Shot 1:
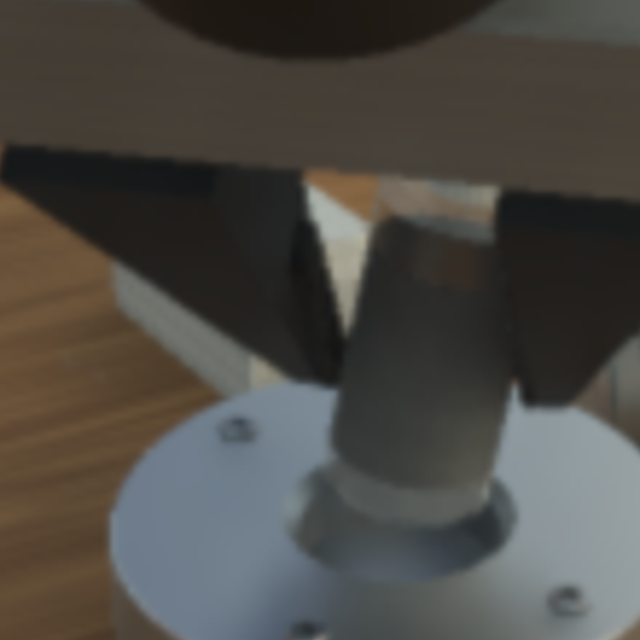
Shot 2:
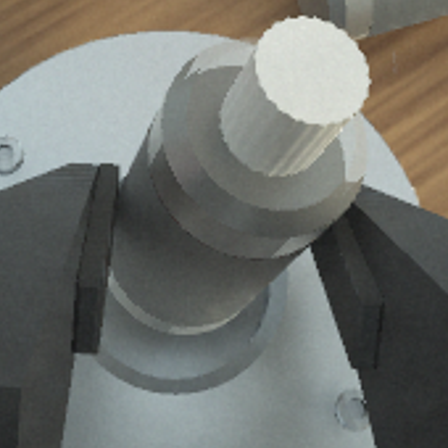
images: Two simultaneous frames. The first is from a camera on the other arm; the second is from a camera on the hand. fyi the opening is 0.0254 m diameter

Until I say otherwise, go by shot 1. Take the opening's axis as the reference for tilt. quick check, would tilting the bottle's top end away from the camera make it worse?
yes
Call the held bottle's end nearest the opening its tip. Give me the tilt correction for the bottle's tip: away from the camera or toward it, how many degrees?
Away from the camera, 4°
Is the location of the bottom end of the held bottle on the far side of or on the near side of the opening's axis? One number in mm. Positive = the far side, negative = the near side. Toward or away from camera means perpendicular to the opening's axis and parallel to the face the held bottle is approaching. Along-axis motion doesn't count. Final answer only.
+2.1
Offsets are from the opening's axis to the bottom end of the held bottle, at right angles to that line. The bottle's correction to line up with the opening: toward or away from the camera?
Toward
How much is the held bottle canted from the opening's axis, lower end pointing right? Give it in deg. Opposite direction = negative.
-10
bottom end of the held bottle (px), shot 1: [402, 491]
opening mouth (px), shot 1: [399, 512]
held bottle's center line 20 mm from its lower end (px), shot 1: [433, 351]
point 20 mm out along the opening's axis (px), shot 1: [401, 376]
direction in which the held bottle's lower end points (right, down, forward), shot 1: [-0.20, 0.89, 0.41]
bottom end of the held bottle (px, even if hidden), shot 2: [178, 255]
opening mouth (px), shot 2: [176, 274]
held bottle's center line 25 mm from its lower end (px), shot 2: [227, 187]
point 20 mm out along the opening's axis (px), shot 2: [185, 240]
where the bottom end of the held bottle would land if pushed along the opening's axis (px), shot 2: [177, 258]
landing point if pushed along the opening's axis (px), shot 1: [402, 503]
